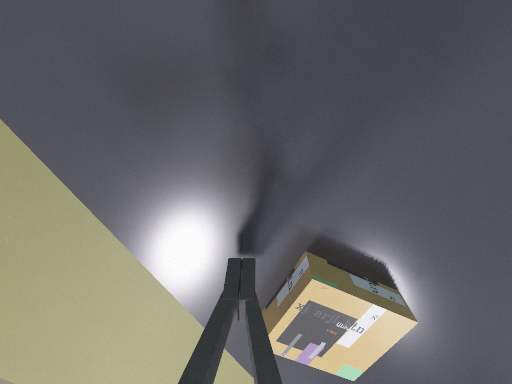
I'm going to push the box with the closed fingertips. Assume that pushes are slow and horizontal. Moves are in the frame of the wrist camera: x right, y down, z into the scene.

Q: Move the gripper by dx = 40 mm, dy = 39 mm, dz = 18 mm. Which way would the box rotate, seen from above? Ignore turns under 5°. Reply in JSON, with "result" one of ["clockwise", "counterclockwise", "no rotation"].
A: {"result": "counterclockwise"}
